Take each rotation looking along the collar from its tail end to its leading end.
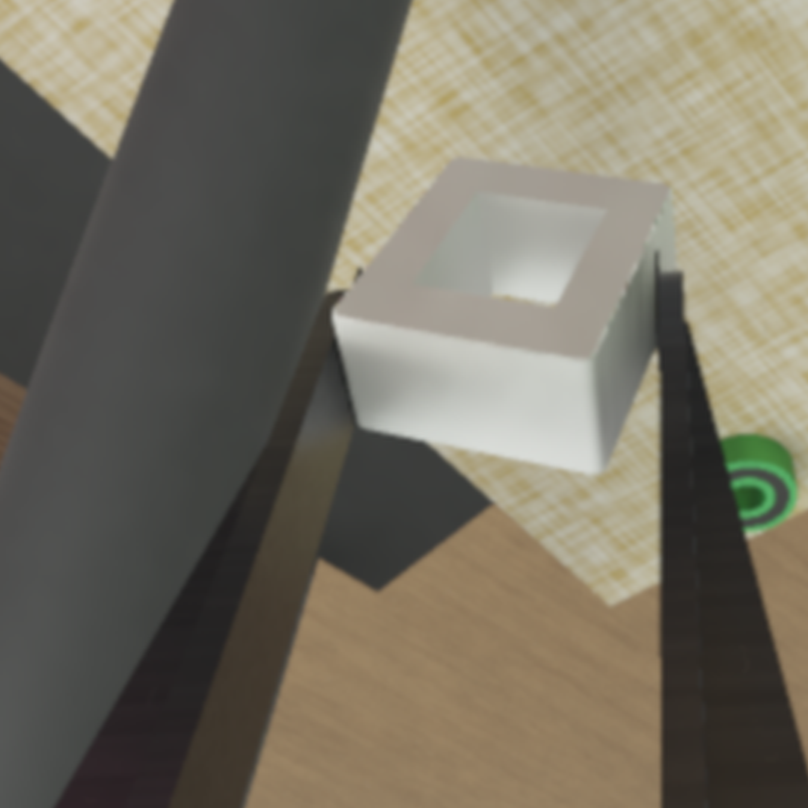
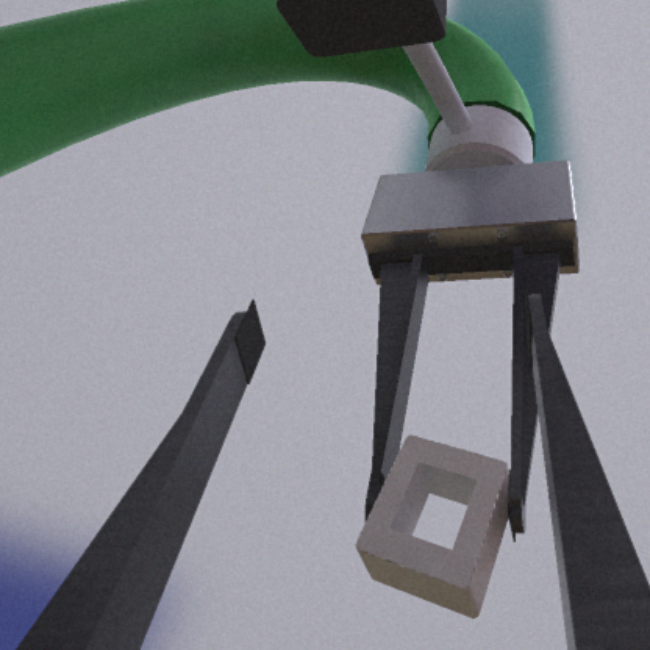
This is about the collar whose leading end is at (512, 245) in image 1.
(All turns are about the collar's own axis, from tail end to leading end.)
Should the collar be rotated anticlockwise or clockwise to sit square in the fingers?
clockwise
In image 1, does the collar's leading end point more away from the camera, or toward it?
toward
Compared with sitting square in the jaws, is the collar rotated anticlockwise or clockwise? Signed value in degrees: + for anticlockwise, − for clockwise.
17
